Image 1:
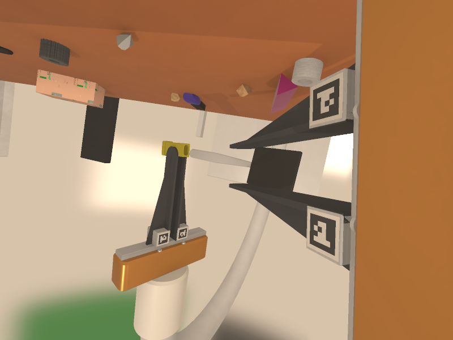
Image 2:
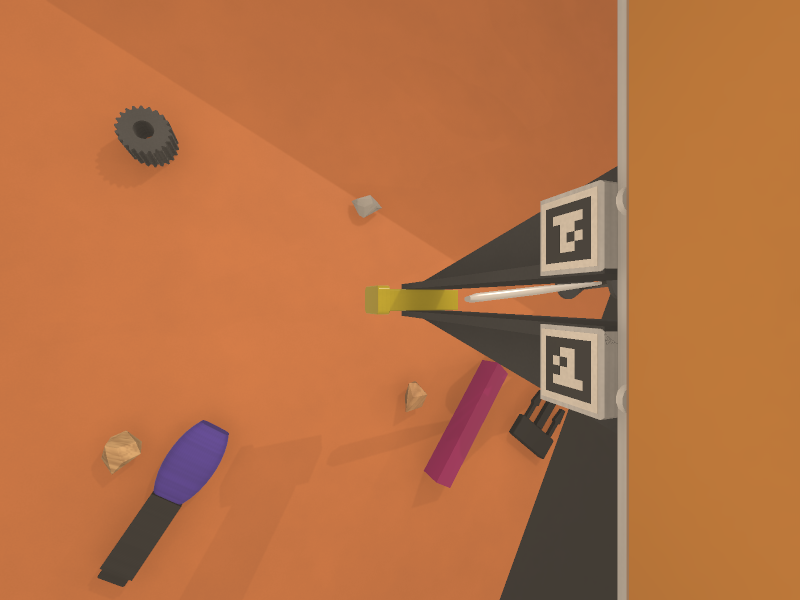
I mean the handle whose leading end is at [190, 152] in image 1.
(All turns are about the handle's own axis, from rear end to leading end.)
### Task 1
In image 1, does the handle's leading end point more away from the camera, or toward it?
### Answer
away
